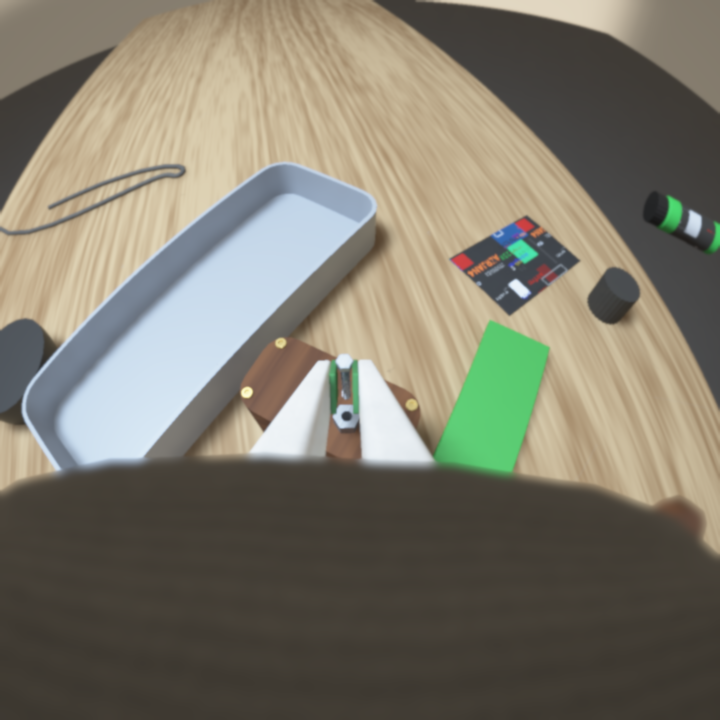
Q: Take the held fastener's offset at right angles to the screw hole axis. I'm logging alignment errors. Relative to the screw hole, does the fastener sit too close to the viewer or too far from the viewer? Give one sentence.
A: It sits too far from the viewer.
